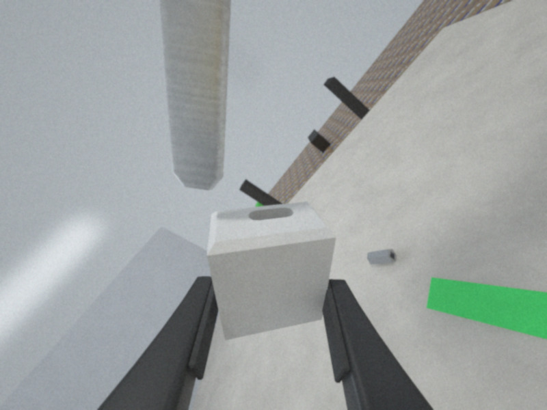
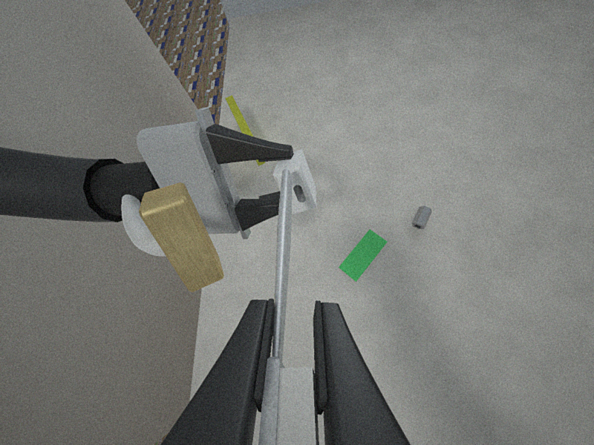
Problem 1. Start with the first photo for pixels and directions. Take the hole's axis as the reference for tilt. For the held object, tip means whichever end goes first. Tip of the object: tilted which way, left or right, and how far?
9.3° to the left
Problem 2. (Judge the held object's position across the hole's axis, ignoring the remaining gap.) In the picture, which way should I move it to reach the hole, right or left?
right
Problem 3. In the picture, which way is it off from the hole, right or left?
left
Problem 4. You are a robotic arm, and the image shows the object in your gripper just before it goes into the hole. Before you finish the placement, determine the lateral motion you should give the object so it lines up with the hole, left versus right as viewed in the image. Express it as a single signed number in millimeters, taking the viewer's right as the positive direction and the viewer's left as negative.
+21.0 mm
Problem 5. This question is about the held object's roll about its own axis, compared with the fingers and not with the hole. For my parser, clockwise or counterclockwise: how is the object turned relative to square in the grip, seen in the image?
counterclockwise
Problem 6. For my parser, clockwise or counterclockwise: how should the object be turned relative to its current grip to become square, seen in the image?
clockwise
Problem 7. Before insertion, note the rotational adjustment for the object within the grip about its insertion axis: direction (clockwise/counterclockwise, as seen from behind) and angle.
Clockwise, 10.2°
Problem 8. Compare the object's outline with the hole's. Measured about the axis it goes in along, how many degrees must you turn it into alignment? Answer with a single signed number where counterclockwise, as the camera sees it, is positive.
+12.2 degrees
